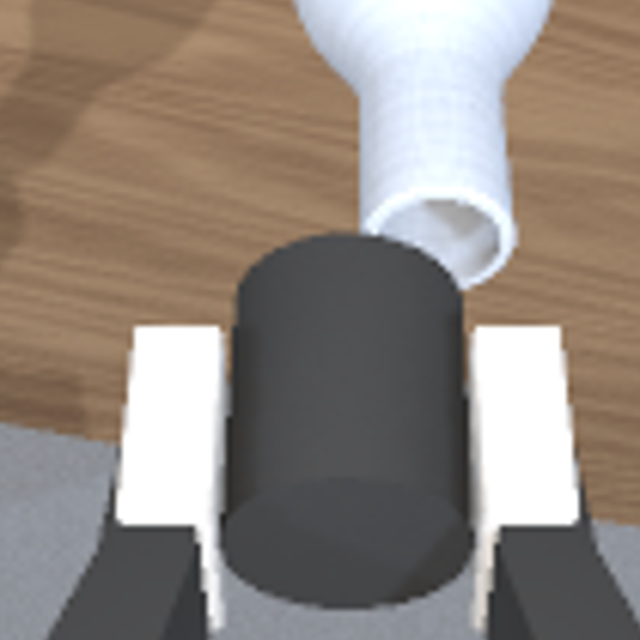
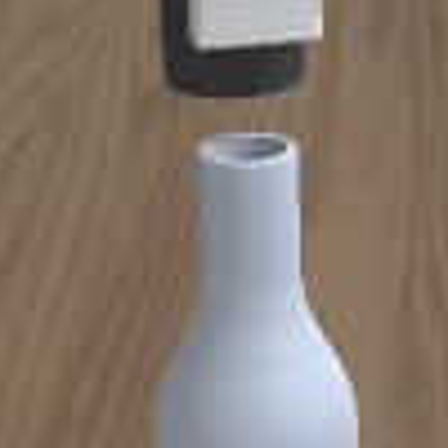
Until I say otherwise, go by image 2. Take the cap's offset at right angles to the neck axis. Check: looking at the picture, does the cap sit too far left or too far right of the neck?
Too far left

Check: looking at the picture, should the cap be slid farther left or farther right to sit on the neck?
Farther right

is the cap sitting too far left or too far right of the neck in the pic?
too far left

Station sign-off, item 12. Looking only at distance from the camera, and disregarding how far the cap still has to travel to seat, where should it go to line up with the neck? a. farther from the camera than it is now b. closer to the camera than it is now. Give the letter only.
b

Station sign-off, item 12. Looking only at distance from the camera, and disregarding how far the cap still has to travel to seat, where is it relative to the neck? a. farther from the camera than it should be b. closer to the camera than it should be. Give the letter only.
a

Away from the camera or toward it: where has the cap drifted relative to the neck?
Away from it
